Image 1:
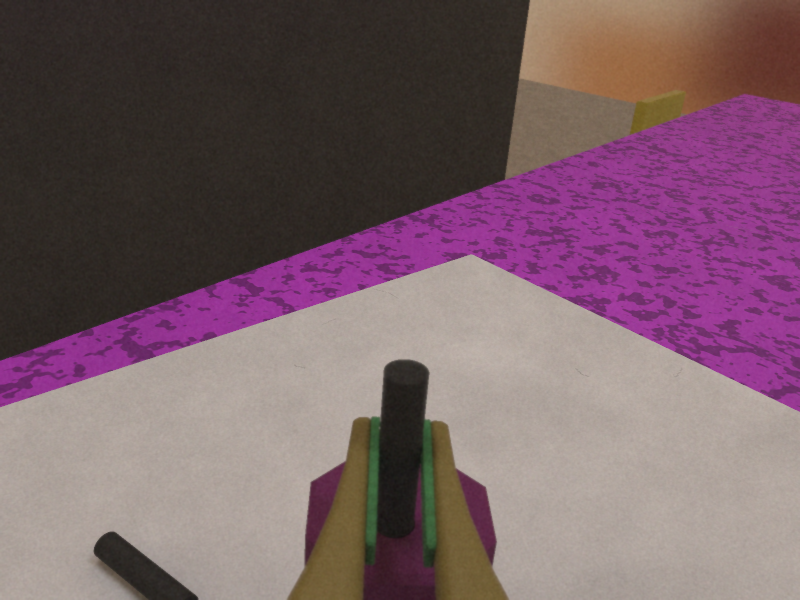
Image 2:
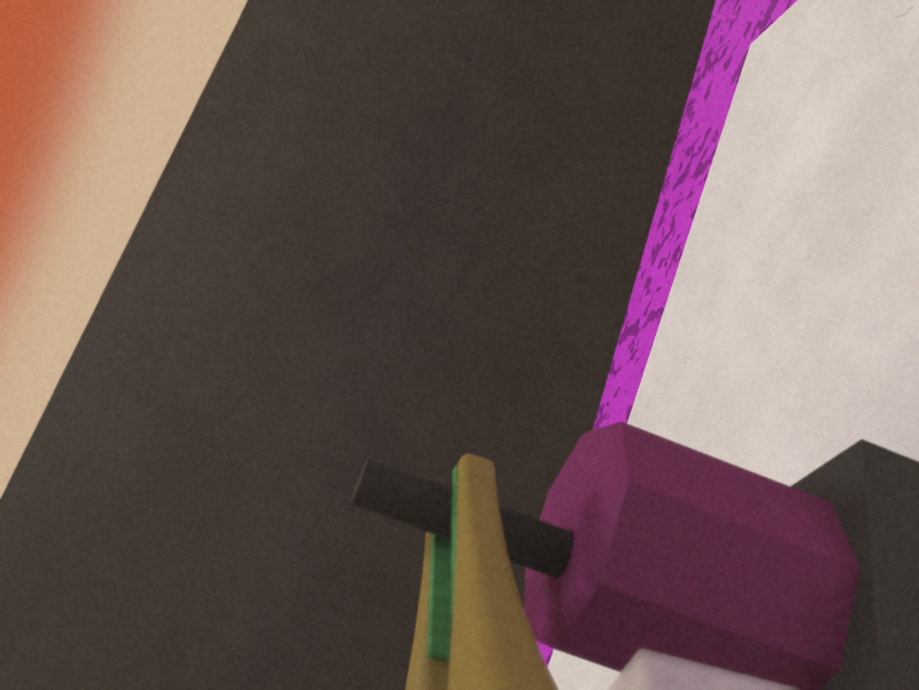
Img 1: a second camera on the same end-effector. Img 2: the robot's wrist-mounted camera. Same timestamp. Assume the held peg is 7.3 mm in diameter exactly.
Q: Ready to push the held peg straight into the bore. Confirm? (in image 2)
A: Yes. It's lined up and straight, so guide it straight in.
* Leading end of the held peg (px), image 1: [393, 521]
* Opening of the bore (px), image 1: [394, 522]
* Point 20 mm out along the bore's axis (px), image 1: [401, 434]
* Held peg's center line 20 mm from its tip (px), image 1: [401, 433]
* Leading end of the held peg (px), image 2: [561, 553]
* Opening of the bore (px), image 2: [562, 553]
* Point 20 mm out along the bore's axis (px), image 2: [439, 509]
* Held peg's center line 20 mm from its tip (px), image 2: [438, 509]
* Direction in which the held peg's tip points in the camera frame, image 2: [0.93, 0.36, 0.11]
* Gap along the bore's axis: 0.2 mm
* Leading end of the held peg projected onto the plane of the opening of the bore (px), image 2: [562, 554]
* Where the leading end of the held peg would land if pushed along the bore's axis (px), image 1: [393, 522]
